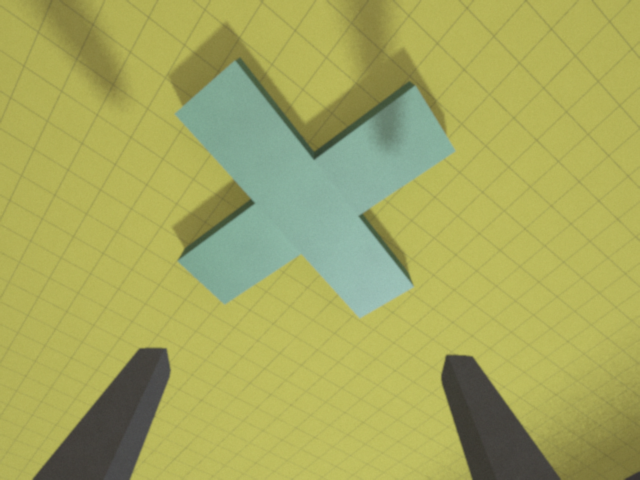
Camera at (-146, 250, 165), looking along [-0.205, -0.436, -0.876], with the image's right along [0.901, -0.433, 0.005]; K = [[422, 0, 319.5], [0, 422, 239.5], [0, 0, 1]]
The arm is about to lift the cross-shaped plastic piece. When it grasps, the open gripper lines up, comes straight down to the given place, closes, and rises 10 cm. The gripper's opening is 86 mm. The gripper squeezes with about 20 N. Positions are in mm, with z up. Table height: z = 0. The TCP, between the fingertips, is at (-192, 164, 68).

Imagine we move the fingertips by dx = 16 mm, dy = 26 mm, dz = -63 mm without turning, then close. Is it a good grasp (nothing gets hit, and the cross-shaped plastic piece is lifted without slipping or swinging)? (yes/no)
yes

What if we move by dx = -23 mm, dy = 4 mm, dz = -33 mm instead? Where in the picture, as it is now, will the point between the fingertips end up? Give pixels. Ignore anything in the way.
(252, 311)

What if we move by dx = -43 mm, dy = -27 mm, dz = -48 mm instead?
(251, 356)

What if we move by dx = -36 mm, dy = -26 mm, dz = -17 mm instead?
(254, 404)

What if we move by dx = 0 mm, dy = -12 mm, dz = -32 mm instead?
(322, 322)

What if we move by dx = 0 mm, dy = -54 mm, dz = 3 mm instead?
(373, 466)

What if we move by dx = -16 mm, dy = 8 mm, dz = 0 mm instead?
(249, 362)

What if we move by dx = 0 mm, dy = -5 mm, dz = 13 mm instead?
(314, 408)
